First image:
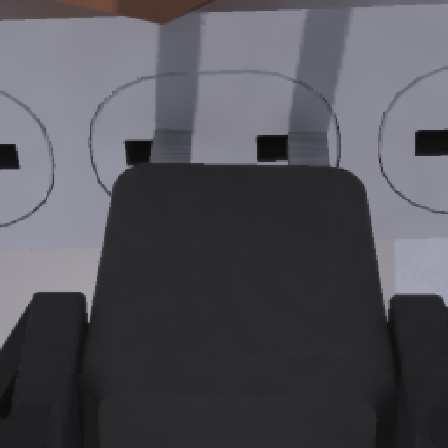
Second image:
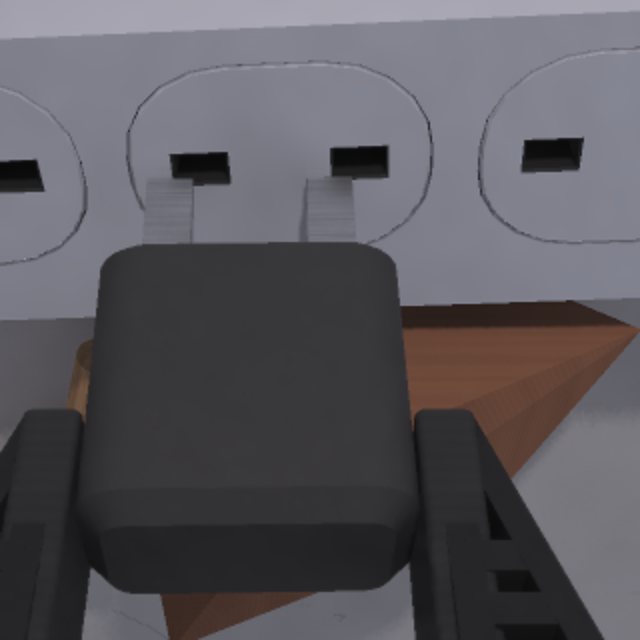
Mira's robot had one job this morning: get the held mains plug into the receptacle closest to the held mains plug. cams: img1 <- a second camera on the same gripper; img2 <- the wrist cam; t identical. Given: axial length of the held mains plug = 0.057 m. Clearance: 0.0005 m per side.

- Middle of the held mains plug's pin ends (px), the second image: x=249, y=185
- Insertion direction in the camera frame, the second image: [0.00, -0.70, 0.71]

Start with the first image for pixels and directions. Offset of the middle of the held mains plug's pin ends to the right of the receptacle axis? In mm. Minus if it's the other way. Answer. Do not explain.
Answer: 4.2

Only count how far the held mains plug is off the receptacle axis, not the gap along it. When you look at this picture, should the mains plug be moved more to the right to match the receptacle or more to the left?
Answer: left
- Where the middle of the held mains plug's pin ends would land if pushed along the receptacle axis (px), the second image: x=249, y=183

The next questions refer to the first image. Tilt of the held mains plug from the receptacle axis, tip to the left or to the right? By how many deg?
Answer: Right, 1°
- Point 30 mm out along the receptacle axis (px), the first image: x=212, y=303

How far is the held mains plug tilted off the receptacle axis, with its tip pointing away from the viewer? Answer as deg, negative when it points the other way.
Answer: 7

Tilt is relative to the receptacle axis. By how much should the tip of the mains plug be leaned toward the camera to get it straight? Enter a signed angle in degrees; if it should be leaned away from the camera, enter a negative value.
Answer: 7°

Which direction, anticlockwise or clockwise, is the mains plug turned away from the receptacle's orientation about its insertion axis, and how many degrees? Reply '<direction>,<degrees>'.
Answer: clockwise,3

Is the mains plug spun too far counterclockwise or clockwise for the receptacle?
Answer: Clockwise
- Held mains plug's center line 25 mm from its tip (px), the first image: x=238, y=248
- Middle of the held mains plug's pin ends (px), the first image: x=240, y=138

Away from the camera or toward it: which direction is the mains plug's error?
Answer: Toward the camera.

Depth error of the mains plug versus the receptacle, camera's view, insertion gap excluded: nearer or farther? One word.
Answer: nearer
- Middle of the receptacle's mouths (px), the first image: x=214, y=150
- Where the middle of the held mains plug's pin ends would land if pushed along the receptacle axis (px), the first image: x=240, y=136
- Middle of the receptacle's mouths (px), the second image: x=280, y=166
